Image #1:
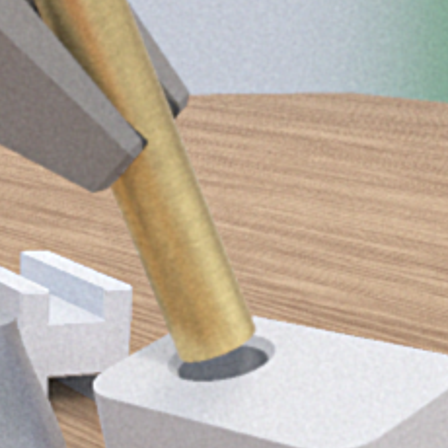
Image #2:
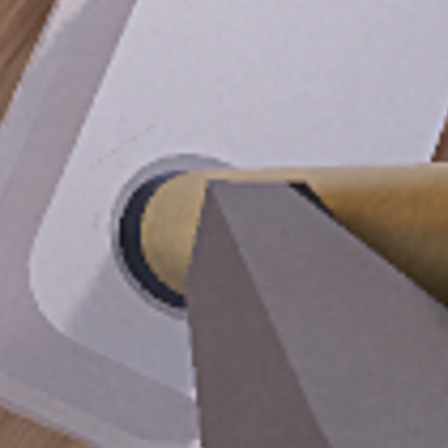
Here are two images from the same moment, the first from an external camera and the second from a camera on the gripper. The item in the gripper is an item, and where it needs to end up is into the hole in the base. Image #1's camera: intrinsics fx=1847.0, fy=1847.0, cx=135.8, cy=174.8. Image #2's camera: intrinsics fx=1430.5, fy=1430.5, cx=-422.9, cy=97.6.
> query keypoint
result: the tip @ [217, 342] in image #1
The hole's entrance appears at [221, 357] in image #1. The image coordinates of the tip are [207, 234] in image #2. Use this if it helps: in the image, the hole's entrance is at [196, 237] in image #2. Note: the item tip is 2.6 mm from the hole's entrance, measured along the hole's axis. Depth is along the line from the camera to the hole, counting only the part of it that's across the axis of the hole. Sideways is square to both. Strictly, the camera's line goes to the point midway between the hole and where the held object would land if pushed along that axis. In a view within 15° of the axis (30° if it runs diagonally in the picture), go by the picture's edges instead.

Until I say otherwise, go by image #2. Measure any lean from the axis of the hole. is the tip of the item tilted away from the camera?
yes

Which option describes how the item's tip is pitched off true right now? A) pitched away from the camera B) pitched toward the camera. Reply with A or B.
A

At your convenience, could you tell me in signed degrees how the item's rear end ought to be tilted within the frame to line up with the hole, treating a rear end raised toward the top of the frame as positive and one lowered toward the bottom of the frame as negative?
+10°

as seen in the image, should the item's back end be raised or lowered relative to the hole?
it should be raised.
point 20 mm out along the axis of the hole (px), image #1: [200, 242]
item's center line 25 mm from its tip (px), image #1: [161, 201]
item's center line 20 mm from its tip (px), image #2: [297, 242]
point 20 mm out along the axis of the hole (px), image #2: [283, 199]
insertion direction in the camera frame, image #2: [0.03, 0.26, 0.96]
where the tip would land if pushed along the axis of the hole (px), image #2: [196, 238]
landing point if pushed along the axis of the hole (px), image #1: [220, 357]

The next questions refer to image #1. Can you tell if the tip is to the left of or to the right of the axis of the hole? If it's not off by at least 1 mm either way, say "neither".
neither
